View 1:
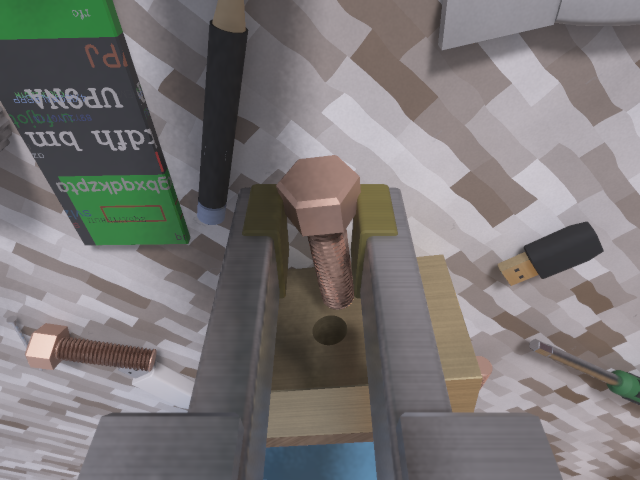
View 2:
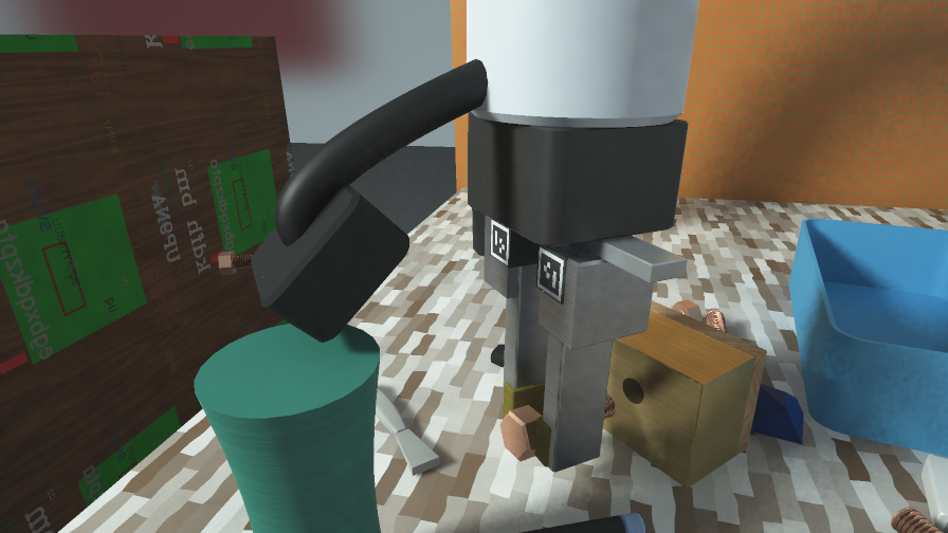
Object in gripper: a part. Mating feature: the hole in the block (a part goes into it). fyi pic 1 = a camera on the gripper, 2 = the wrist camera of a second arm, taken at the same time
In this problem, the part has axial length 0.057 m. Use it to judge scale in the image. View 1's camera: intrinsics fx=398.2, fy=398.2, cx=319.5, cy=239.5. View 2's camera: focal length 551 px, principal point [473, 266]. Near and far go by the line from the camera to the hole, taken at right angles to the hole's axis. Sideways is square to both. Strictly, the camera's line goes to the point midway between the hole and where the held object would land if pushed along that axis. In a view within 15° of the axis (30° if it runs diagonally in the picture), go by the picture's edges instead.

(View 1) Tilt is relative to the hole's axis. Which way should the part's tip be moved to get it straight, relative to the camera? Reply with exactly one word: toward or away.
toward
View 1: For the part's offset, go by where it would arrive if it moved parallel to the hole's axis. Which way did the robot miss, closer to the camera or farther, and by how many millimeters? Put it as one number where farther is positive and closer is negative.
+4.9 mm
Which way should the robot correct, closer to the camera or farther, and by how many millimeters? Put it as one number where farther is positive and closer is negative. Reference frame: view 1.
-4.9 mm
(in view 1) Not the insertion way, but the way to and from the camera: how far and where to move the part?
4.9 mm closer to the camera
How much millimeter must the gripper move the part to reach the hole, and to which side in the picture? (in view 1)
5.5 mm to the left
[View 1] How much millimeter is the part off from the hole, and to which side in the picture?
5.5 mm to the right
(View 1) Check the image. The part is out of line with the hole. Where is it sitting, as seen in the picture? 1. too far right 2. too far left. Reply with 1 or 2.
1
